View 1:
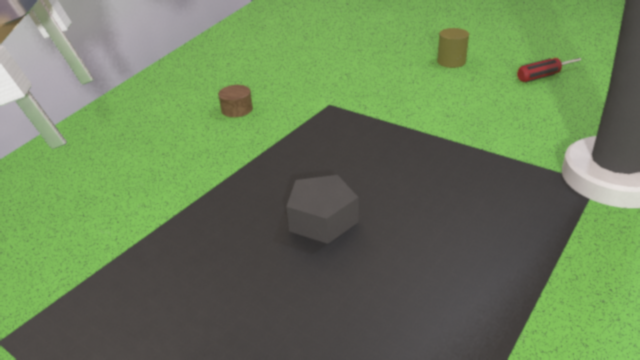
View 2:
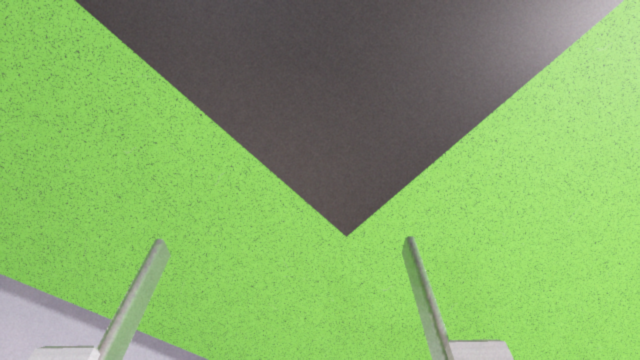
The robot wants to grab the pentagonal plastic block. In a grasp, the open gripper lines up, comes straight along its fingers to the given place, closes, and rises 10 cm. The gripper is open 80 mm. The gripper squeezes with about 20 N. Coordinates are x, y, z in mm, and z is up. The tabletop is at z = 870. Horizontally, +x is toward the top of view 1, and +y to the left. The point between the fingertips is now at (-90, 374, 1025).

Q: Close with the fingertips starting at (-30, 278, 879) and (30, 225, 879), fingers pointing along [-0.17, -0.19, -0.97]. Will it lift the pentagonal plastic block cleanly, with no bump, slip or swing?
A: No
